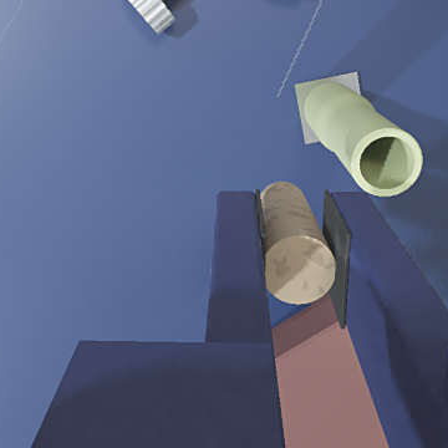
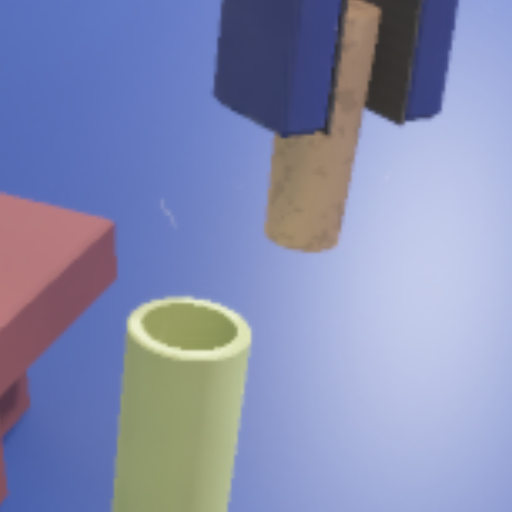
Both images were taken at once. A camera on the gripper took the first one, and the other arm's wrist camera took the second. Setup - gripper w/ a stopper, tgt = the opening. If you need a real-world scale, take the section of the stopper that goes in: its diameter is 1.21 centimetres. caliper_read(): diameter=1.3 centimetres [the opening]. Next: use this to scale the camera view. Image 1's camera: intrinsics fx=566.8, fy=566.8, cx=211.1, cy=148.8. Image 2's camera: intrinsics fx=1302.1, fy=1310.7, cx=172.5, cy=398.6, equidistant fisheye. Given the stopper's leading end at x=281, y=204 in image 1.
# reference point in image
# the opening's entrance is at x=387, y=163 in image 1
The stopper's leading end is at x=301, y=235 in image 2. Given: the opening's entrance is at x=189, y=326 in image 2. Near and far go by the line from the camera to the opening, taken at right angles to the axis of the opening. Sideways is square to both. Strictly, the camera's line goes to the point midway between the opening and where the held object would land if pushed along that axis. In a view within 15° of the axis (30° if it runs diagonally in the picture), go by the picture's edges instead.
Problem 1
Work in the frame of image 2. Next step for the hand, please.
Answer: Move the stopper 14 mm left and 22 mm towards the camera. Then push it straight in.
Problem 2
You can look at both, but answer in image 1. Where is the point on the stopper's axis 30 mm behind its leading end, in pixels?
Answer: x=295, y=258
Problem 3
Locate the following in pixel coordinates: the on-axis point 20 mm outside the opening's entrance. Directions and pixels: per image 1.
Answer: x=413, y=188
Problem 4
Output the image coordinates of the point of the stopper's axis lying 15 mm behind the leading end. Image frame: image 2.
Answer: x=315, y=139
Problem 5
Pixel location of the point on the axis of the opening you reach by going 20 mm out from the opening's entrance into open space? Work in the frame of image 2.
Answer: x=204, y=187
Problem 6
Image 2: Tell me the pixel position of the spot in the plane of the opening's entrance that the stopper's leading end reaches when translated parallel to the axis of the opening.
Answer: x=297, y=267
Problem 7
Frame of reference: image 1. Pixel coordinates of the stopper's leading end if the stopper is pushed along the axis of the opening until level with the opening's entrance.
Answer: x=280, y=197
